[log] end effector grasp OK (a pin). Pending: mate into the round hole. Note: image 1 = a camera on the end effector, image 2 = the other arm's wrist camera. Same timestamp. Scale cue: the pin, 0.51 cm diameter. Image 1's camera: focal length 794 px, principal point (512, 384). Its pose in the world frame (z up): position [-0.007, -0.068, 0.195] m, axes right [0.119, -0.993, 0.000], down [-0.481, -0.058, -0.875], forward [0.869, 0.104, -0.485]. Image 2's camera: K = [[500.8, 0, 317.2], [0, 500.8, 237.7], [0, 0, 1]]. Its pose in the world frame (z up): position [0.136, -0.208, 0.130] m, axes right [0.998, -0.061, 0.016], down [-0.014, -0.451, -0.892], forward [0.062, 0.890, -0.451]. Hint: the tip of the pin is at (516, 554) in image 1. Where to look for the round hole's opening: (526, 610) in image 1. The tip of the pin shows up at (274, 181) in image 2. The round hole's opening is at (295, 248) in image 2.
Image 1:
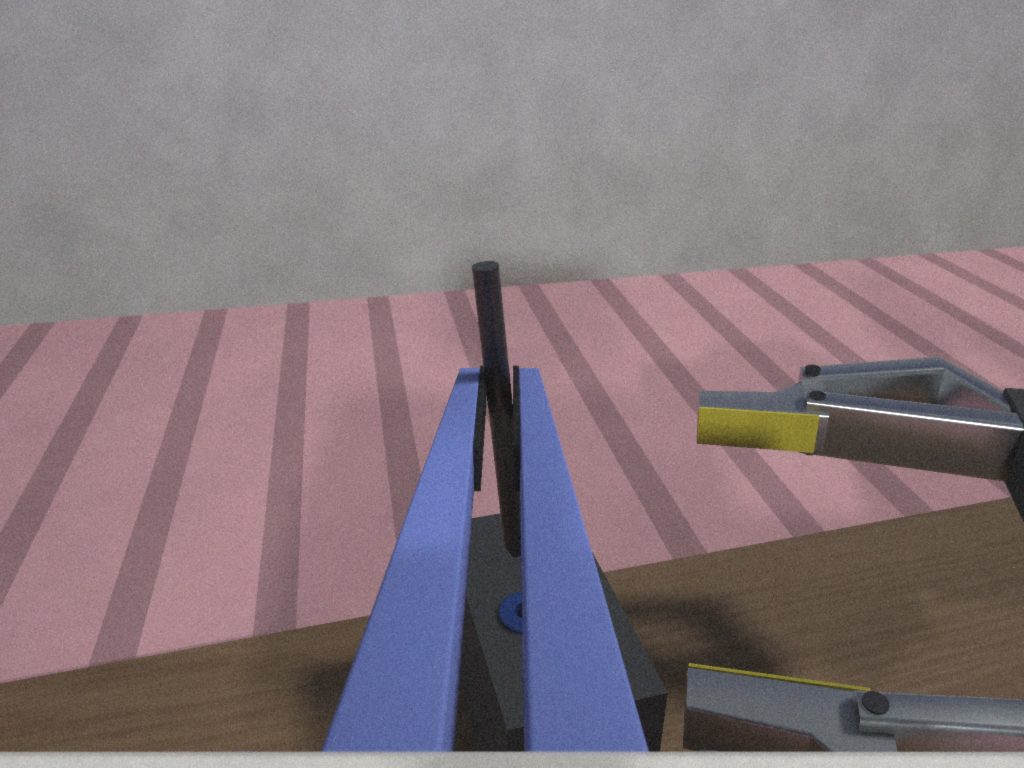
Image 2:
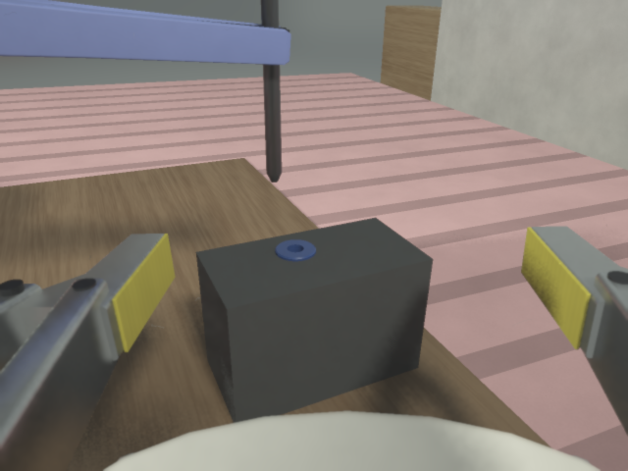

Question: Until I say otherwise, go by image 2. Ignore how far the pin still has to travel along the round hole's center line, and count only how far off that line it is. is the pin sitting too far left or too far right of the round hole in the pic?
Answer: too far left
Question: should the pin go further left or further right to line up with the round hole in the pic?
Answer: further right
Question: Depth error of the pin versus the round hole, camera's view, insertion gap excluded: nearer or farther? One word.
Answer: farther
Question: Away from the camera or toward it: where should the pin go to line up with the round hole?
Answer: Toward it
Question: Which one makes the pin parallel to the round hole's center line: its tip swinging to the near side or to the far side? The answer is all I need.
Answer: far side
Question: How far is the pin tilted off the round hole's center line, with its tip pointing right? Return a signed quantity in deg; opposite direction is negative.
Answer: 0
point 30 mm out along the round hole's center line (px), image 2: (295, 165)
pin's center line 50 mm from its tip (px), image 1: (495, 360)
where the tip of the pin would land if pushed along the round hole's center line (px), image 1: (516, 629)
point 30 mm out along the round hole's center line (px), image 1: (527, 515)
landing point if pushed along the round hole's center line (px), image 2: (276, 246)
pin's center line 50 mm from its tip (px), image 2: (269, 14)
